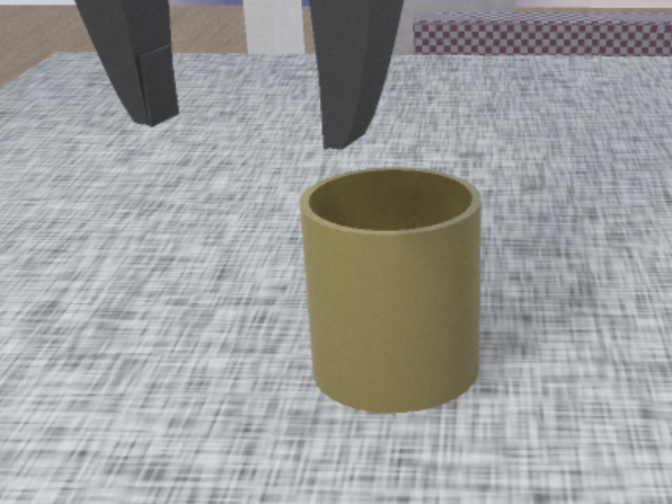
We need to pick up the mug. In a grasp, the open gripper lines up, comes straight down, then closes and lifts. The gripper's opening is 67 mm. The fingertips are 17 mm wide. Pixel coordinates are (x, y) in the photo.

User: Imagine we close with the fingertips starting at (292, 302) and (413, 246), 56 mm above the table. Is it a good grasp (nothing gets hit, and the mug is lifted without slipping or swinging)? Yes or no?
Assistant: Yes
